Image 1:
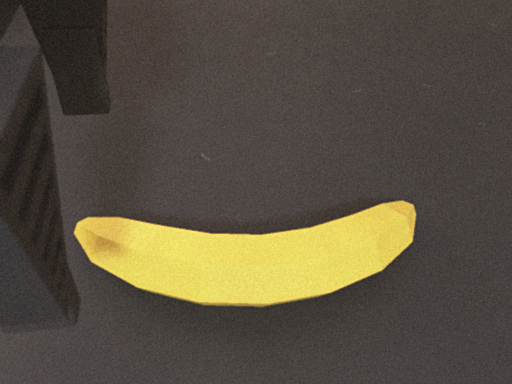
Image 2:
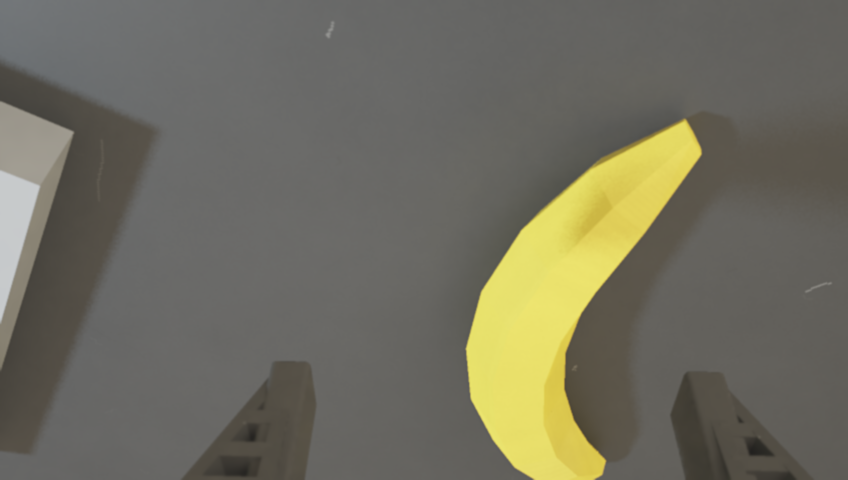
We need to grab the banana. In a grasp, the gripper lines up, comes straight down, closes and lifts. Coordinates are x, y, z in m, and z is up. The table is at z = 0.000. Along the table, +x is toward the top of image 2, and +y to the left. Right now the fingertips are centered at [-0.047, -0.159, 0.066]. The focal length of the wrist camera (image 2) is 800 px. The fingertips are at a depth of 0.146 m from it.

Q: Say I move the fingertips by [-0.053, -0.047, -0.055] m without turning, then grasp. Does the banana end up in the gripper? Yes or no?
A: No

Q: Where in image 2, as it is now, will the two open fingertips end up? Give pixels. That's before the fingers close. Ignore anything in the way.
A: [525, 348] and [765, 354]

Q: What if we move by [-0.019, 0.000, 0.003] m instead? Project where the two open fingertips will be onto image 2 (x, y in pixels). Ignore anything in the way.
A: [321, 453] and [658, 463]

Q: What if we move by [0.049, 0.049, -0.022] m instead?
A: [8, 83] and [409, 90]

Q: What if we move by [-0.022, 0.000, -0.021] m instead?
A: [336, 369] and [635, 377]

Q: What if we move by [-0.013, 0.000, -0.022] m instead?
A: [333, 339] and [643, 346]

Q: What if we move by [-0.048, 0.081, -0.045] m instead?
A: [52, 354] and [297, 360]
